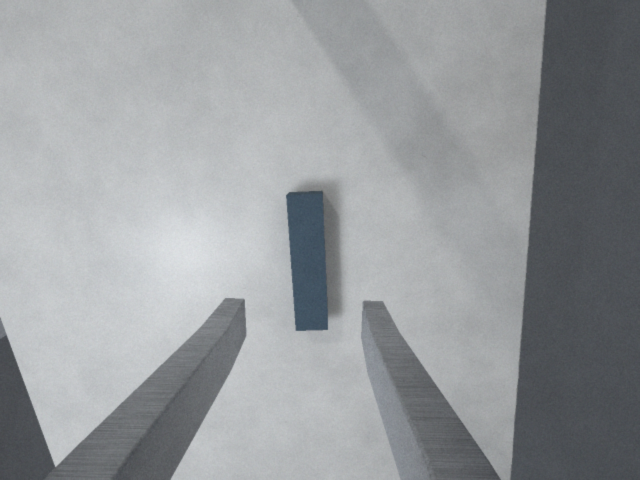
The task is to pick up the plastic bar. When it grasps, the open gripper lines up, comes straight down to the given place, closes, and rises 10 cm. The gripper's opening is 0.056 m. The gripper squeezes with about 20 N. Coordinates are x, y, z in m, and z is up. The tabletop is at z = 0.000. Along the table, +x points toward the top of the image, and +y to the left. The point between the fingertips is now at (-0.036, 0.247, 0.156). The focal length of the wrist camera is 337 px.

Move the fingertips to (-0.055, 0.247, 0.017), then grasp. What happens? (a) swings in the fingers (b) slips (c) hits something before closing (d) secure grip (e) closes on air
d

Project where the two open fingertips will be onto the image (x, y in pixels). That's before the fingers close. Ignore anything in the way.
(283, 262) and (346, 263)

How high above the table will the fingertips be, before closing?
0.017 m

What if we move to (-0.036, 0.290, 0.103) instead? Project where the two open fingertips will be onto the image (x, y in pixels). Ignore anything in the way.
(198, 277) and (286, 278)

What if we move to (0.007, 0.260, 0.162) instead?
(208, 234) and (337, 236)
